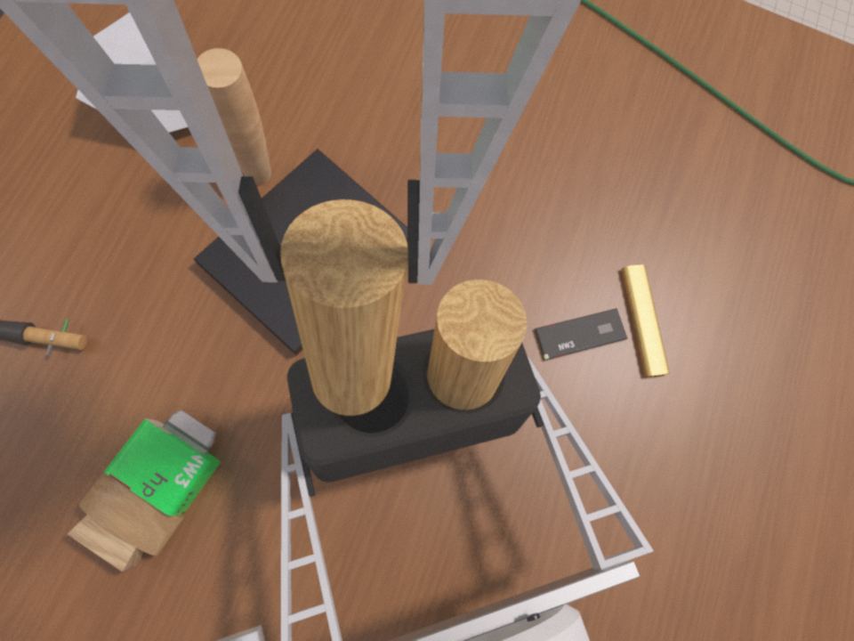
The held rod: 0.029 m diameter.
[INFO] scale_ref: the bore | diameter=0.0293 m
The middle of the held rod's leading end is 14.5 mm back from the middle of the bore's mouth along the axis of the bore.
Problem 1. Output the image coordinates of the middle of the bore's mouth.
x=372, y=394

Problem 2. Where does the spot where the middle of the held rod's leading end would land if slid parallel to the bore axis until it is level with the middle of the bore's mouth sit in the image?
x=353, y=389

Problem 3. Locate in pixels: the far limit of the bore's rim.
x=366, y=360

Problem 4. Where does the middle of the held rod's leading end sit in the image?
x=351, y=377

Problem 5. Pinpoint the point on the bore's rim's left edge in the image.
x=334, y=401

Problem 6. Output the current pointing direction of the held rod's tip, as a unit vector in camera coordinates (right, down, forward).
[-0.10, 0.42, 0.90]

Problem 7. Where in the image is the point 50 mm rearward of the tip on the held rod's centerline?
x=348, y=319

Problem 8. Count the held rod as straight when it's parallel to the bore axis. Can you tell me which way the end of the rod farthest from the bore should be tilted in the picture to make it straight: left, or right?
Left

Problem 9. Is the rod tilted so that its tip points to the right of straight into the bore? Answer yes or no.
no

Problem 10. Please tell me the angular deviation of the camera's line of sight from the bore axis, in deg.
17.6°

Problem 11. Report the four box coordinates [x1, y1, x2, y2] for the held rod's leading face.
[311, 341, 390, 415]
